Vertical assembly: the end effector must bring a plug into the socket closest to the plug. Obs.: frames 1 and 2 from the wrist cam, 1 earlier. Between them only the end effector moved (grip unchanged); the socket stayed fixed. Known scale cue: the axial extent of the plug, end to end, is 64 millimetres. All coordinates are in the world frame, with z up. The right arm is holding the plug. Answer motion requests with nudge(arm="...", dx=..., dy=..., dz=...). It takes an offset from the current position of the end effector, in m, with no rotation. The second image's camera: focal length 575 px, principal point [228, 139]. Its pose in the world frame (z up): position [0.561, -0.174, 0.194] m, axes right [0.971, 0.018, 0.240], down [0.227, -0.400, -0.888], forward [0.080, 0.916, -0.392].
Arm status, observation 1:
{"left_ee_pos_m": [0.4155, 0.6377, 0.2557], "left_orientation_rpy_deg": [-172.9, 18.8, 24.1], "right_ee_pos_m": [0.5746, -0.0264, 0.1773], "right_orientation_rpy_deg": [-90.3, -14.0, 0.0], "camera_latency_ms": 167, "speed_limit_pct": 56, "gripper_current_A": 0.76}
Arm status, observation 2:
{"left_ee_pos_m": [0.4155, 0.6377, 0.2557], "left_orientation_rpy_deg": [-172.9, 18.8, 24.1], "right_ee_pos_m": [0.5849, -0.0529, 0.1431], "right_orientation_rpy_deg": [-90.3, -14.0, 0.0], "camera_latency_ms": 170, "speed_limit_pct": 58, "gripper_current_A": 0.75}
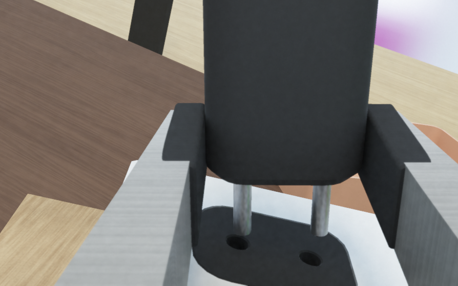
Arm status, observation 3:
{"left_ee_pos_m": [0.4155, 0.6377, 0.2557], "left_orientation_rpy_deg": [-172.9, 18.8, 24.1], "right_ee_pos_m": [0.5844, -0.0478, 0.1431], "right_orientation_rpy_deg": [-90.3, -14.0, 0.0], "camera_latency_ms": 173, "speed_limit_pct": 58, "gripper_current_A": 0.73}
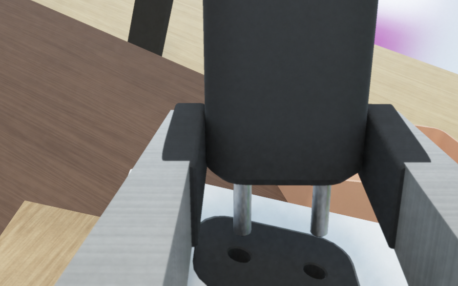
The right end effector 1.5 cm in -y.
nudge(arm="right", dx=0.0000, dy=-0.0150, dz=0.0000)
